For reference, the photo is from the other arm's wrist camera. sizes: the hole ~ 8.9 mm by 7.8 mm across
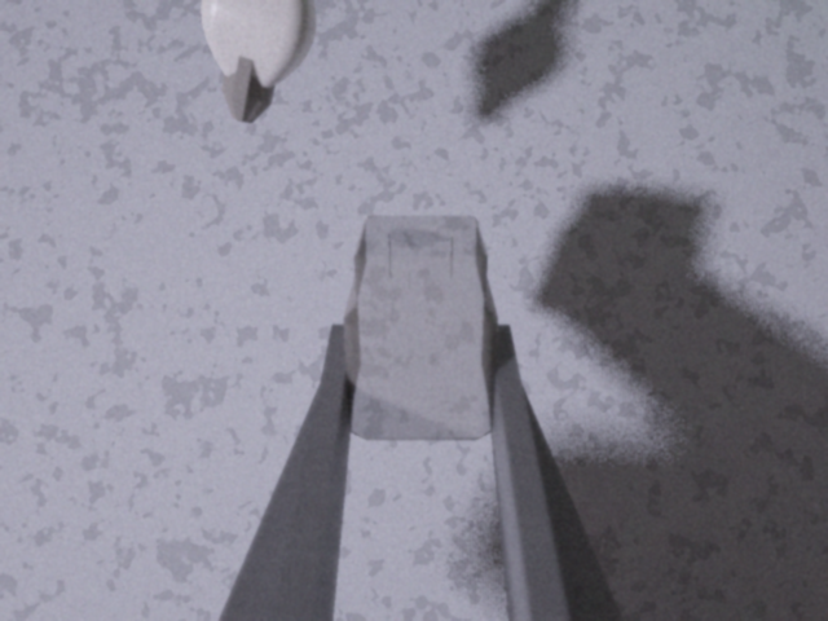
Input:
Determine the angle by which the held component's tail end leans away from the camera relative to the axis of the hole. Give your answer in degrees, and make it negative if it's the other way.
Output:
1
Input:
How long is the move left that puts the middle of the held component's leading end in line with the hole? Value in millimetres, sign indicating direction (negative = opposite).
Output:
-22.0
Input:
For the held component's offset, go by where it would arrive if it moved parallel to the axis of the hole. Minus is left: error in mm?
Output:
-22.0 mm
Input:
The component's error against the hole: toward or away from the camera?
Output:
Away
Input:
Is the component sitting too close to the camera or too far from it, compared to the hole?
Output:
Too far
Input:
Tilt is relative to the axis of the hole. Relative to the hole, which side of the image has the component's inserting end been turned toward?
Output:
Left
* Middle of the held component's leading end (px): x=242, y=120
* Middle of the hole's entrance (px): x=420, y=233
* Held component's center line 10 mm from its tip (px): x=256, y=46
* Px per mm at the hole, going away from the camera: 2.7
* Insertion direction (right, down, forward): [0.00, 0.91, 0.41]
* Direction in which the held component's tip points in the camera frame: [-0.28, 0.90, 0.34]
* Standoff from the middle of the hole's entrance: 10.8 mm
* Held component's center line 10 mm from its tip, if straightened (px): x=234, y=43
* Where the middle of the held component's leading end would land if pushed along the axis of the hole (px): x=250, y=196
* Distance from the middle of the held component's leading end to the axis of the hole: 31.2 mm
